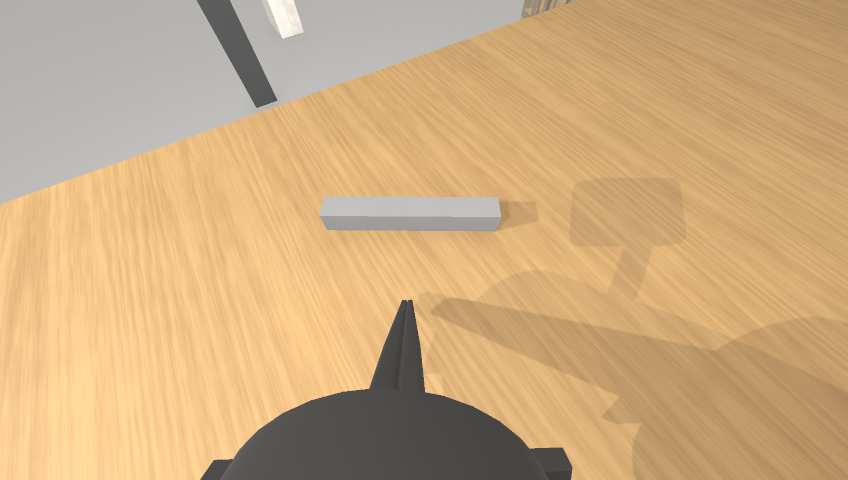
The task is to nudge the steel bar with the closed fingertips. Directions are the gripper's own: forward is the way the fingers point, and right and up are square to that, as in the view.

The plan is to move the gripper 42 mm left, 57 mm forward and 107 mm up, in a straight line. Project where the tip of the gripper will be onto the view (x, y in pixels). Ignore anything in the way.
(344, 130)

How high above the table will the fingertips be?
46 mm

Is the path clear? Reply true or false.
true
